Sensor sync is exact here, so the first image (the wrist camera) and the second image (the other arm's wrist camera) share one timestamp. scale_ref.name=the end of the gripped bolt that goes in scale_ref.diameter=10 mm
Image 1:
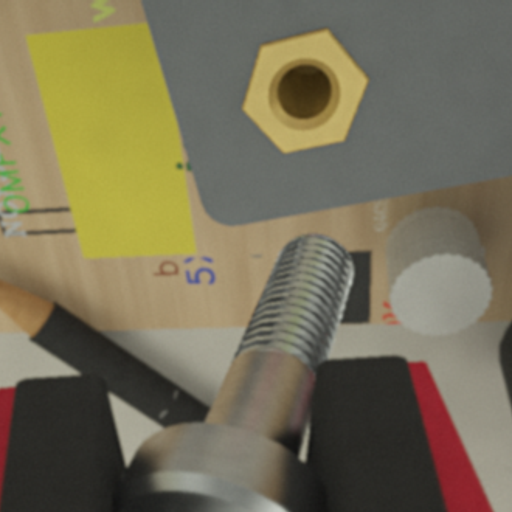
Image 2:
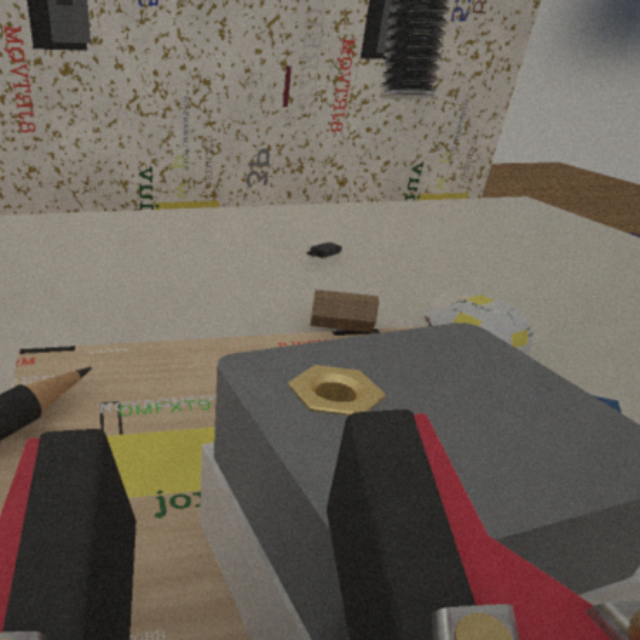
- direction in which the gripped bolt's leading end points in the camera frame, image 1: [0.30, -0.65, 0.70]
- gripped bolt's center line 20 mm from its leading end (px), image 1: (279, 364)
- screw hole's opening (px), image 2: (336, 387)
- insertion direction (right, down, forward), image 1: [0.14, -0.66, 0.74]
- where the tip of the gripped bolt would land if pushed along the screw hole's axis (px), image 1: (322, 88)
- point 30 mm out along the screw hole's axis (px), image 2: (359, 270)
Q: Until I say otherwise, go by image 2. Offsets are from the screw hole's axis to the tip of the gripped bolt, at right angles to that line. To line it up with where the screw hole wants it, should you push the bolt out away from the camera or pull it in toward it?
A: Push out
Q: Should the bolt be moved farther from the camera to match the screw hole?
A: Yes
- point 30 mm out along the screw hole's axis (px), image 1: (298, 163)
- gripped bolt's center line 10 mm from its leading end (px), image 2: (416, 28)
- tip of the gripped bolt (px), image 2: (406, 97)
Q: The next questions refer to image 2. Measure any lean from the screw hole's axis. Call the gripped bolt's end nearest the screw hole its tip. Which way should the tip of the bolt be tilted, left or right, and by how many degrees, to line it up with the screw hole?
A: Left, 4 degrees
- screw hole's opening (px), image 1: (304, 95)
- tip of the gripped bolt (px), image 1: (315, 266)
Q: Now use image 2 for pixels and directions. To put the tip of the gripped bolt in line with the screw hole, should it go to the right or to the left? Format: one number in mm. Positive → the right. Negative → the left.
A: -2
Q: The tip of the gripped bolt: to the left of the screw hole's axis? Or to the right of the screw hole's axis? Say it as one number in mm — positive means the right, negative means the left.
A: 2
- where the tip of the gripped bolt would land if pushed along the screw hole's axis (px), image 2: (345, 394)
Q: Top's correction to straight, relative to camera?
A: 9° toward the camera.
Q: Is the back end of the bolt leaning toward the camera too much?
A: No
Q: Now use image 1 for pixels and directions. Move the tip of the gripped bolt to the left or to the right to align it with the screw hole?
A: left
